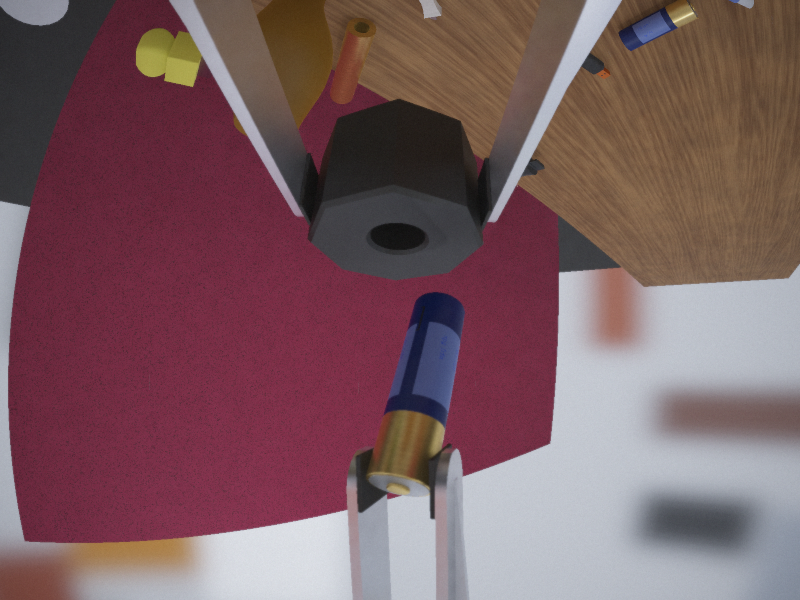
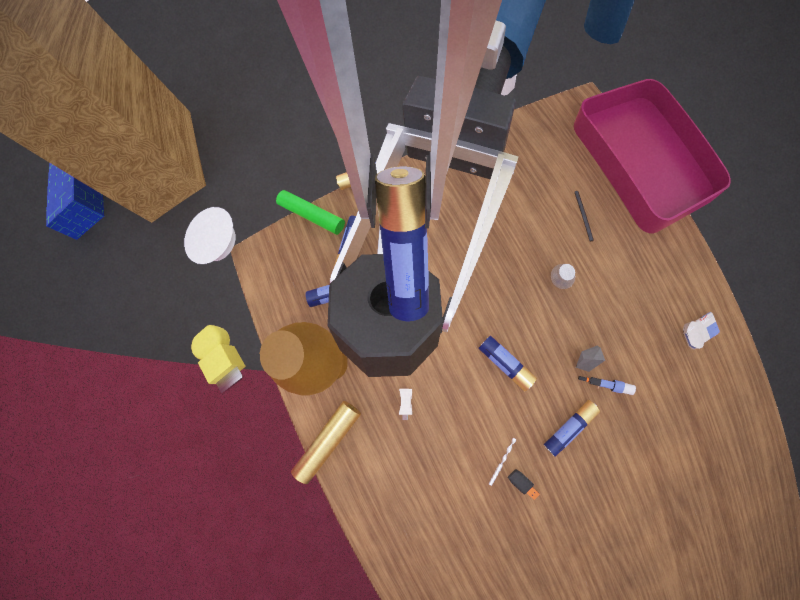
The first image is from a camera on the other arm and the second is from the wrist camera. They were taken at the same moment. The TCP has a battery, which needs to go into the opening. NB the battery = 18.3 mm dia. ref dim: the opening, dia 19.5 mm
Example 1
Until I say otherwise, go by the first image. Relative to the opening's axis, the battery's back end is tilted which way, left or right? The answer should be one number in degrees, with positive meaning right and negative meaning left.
-10

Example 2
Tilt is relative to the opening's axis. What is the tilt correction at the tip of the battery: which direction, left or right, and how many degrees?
Left, 10°

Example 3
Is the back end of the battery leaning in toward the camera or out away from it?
toward

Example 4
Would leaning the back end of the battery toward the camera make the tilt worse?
Yes

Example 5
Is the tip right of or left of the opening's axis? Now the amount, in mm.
15.3 mm right

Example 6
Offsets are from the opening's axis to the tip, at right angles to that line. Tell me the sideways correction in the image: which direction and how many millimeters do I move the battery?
Left, 15.3 mm

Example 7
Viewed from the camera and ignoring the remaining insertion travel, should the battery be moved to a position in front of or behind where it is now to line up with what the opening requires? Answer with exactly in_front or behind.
in_front

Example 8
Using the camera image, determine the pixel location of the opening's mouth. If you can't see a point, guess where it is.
(397, 240)

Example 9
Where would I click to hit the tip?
(439, 309)

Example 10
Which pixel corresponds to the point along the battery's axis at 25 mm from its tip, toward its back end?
(427, 366)

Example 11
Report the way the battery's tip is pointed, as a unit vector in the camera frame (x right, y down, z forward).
[0.22, -0.71, 0.67]

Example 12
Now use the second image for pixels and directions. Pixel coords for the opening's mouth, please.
(388, 296)

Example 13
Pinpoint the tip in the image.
(409, 308)

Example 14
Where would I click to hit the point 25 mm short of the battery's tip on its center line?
(406, 263)

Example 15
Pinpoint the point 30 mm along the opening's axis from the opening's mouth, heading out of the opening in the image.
(385, 267)

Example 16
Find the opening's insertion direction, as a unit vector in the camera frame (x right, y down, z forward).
[0.02, 0.43, 0.90]

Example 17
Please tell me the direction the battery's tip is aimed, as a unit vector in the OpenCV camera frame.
[0.07, 0.75, 0.66]

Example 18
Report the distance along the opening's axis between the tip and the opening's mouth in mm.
21.3 mm

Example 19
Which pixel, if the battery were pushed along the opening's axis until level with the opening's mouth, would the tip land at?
(409, 325)

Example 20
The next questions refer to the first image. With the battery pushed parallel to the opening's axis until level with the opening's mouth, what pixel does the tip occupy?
(439, 257)

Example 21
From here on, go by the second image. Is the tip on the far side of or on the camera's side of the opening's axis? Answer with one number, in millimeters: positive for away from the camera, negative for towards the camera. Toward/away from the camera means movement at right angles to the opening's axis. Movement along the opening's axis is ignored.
-16.8

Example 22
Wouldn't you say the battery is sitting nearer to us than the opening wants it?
Yes
